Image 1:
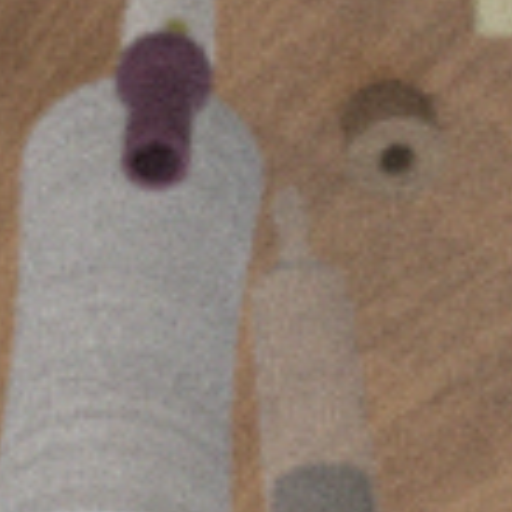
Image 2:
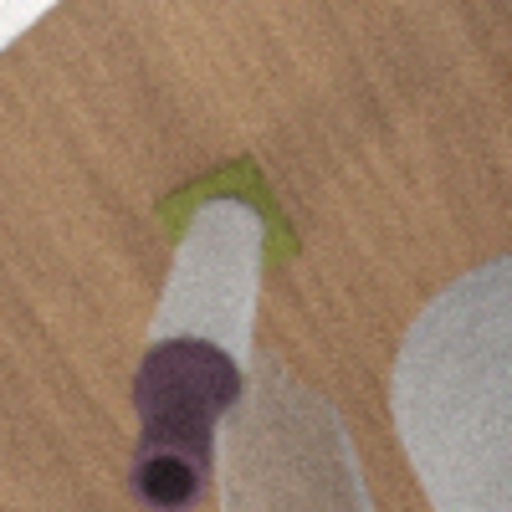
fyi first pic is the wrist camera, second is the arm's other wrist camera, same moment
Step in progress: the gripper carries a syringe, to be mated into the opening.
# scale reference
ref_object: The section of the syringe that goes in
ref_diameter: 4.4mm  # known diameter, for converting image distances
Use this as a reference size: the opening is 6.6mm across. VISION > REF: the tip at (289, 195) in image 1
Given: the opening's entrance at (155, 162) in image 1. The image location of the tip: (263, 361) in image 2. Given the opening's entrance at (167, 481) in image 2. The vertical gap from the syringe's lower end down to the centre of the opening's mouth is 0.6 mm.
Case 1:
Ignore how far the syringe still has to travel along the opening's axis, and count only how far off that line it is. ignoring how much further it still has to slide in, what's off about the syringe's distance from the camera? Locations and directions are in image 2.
it's too close
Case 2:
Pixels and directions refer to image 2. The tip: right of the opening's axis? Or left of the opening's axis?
Right
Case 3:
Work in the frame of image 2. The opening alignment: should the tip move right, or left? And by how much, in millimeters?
Left, 8.1 mm
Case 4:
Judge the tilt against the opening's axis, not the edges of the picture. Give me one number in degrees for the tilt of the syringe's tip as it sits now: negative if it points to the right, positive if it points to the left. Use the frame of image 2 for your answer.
+7°
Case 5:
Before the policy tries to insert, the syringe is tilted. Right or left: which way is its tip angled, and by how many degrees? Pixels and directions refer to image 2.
Left, 7 degrees
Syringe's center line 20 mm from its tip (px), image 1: (301, 303)
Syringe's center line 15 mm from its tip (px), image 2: (276, 425)
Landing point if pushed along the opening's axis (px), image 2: (263, 359)
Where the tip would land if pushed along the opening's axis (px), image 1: (289, 193)
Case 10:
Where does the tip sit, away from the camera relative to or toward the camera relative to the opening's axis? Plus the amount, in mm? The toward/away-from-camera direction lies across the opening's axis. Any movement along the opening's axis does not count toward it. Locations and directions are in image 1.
Away, 5.0 mm
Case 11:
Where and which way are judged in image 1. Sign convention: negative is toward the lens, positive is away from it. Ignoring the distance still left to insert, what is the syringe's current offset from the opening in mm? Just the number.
5.0
